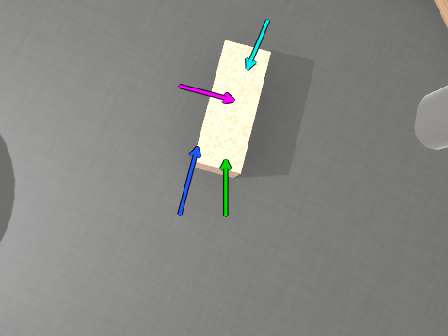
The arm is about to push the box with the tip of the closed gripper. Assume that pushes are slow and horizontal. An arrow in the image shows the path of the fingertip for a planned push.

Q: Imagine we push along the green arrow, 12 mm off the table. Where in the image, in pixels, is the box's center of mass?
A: [229, 112]

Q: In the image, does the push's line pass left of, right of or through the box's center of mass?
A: Through it

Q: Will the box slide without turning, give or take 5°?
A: Yes.
